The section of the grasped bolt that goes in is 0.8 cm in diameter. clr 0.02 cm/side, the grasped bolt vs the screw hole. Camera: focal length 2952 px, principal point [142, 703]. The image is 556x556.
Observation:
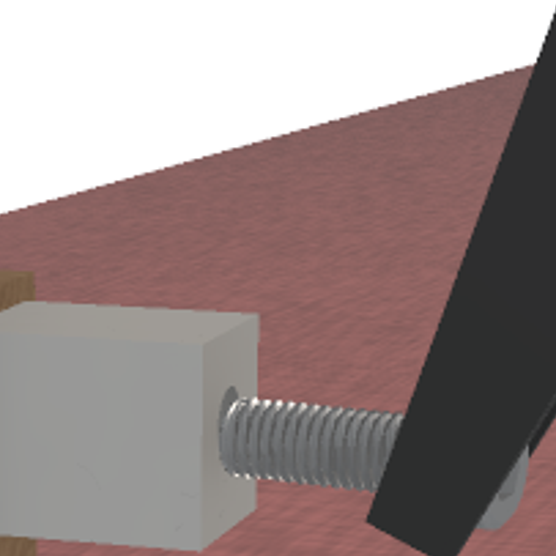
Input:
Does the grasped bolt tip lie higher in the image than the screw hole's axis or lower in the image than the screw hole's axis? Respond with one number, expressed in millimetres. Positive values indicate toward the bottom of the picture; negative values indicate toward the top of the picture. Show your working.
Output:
Tip at [235, 436], screw hole at [229, 428]
Gap along the axis ≈ 1.8 mm
Pushed straight in, it lands at [218, 435]
Its miss has a component of 7.3 px toward the bottom of the picture
Scale that way ≈ 10.18 px/mm
Offset = 7.3 / 10.18 = 0.7 mm
Answer: 0.7

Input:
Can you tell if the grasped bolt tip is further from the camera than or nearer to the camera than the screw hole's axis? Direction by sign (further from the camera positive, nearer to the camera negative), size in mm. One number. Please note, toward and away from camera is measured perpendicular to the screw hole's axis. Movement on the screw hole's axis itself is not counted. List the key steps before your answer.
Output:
Tip at [235, 436], screw hole at [229, 428]
Gap along the axis ≈ 1.8 mm
Pushed straight in, it lands at [218, 435]
Its miss has a component of 10.3 px nearer to the camera
Scale that way ≈ 2.8 px/mm
Offset = 10.3 / 2.8 = 3.7 mm
Answer: -3.7

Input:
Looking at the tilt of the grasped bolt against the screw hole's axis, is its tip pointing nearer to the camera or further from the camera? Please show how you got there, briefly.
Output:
If it were straight, the grasped bolt would be seen about 74° from end-on
It's seen about 64° from end-on
Its back end leans 74 - 64 = 10° nearer to the camera, so its tip points further from the camera
Answer: further
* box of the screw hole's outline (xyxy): [217, 386, 240, 470]
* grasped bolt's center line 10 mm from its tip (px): [328, 446]
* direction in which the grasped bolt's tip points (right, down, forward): [-0.88, -0.14, 0.45]
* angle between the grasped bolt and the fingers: 66 degrees
